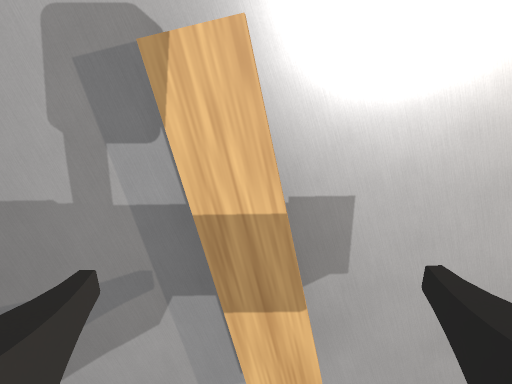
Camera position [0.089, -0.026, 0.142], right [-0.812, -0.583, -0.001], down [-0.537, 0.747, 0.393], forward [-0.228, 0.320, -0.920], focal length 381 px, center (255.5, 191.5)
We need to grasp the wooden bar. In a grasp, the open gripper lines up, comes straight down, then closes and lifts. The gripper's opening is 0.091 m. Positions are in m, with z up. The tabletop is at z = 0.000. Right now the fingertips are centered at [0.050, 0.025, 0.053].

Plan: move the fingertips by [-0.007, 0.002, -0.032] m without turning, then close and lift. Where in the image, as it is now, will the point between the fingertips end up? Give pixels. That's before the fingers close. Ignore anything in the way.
[271, 239]

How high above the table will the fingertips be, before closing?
0.021 m

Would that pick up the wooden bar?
No

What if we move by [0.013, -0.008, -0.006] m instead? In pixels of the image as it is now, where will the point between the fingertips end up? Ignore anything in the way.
[238, 223]

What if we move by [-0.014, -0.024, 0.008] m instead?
[363, 262]
